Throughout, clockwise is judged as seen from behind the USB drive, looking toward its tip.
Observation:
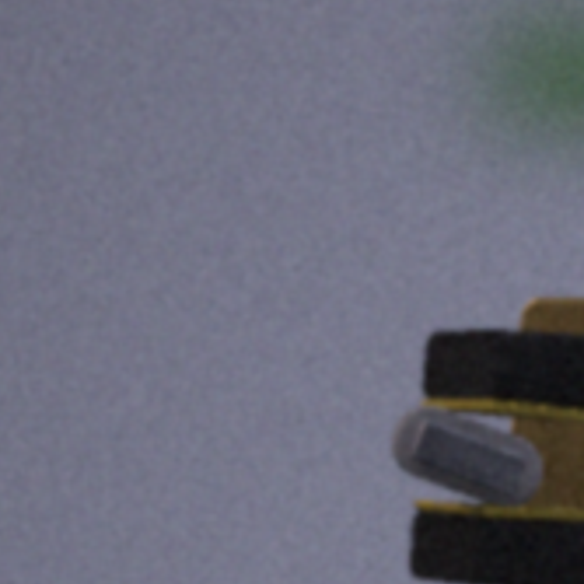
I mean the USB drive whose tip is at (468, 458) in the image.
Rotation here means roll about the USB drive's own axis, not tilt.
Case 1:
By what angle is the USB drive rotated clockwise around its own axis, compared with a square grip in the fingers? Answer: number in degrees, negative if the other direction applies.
-16.7
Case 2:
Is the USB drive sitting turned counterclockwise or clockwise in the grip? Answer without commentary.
counterclockwise
